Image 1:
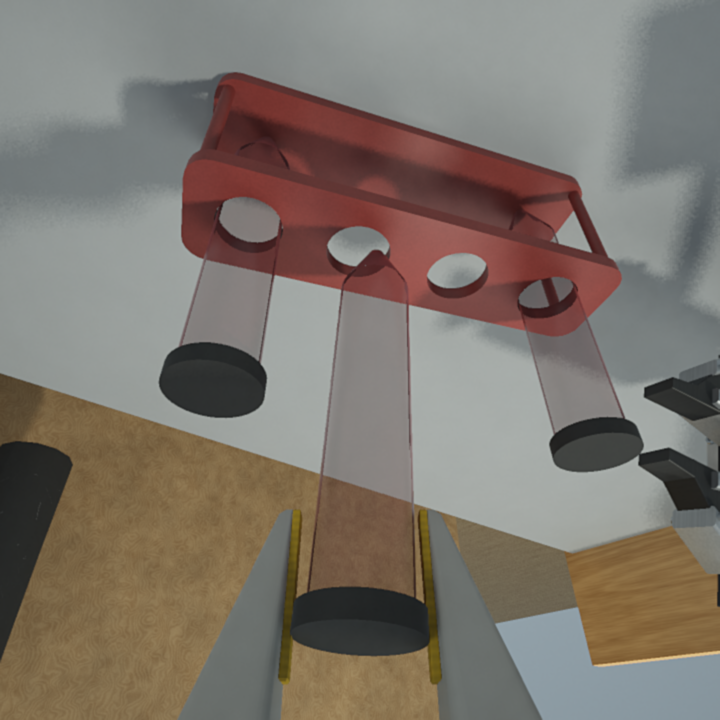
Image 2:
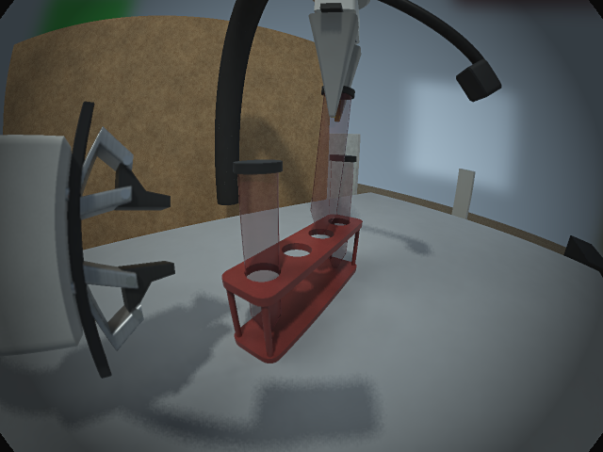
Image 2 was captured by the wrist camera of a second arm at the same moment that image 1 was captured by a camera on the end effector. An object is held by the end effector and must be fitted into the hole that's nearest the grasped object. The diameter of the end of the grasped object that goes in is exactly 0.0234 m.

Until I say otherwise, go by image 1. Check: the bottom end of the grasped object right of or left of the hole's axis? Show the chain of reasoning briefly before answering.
Tip at (376, 255), hole at (358, 253)
Gap along the axis ≈ 2.1 mm
Pushed straight in, it lands at (376, 252)
Its miss has a component of 17.8 px right
Scale that way ≈ 2.64 px/mm
Offset = 17.8 / 2.64 = 6.7 mm
Answer: right

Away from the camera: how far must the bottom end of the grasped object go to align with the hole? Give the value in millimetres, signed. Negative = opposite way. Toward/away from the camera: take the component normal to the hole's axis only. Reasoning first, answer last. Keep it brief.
Image 1: tip at (376, 255), hole at (358, 253)
Image 2: tip at (320, 234), hole at (321, 233)
Let g be the gap along the axis, d the offset away from image 1's camera, and s the offset to the right in image 1
s ≈ 6.8 mm
In image 1 it looks 1.0 mm out along the axis: 0.64 g + 0.77 d - 0.02 s = 1.0
In image 2 it looks -0.6 mm out along the axis: 0.93 g + 0.06 d - 0.37 s = -0.6
Solving: g = 2.1 mm, d = -0.3 mm
Answer: 0.3

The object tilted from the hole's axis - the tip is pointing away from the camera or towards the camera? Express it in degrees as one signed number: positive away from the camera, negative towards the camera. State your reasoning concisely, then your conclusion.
If it were straight, the object would be seen about 40° from end-on
It's seen about 36° from end-on
Its tail end leans 40 - 36 = 4° towards the camera, so its tip points away from the camera
Answer: 4

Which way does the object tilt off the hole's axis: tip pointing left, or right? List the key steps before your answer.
Tip at (376, 255)
50 mm back along its center line: (372, 352)
If it were straight, that would be at (379, 360)
The difference has a component of 7.5 px left
At about 3.21 px/mm, that's 7.5 / 3.21 = 2.3 mm
Its tail end leans asin(2.3 / 50) = 3° that way, so its tip points right
Answer: right
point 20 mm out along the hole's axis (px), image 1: (358, 290)
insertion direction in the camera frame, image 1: [0.00, -0.79, 0.61]
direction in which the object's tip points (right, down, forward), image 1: [0.05, -0.74, 0.67]
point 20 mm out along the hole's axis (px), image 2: (322, 213)
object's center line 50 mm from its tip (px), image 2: (327, 179)
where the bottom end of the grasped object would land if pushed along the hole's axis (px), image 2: (320, 236)

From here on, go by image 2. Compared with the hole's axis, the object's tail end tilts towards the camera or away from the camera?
away

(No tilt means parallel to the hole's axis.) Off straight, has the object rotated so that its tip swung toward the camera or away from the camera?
Toward the camera
